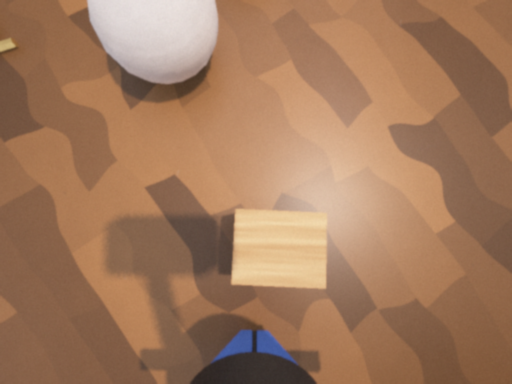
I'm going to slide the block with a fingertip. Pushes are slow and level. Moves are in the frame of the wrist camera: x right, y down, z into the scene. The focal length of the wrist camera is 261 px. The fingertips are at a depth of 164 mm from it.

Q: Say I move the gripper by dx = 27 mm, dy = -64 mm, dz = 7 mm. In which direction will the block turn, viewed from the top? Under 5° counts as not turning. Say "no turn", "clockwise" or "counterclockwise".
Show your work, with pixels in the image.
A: The push goes from (254, 338) to (296, 235).
In the image, it goes mostly up.
The center of mass is at (276, 244).
The push's line passes right of the center of mass.
Pushing up, right of the center of mass, turns it counterclockwise.
Answer: counterclockwise
